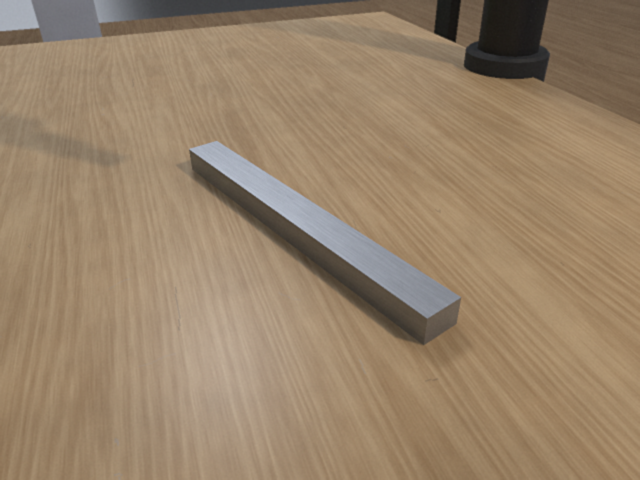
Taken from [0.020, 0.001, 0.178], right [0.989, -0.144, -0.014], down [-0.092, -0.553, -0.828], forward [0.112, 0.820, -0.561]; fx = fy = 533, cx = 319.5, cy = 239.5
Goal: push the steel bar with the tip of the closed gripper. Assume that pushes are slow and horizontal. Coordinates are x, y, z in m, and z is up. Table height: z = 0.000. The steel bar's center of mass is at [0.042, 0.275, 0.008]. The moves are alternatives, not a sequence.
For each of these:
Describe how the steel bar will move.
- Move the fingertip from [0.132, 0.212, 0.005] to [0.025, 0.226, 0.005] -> It slides, and turns clockwise by about 30° (seen from above).
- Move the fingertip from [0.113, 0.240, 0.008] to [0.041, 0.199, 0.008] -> It slides, and turns clockwise by about 25° (seen from above).
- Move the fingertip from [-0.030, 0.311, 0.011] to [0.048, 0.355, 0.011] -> It slides, and turns clockwise by about 30° (seen from above).
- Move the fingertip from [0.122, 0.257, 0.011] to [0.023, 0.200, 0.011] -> It slides, and turns clockwise by about 35° (seen from above).
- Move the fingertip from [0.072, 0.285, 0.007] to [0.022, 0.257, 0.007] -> It slides, and turns clockwise by about 15° (seen from above).
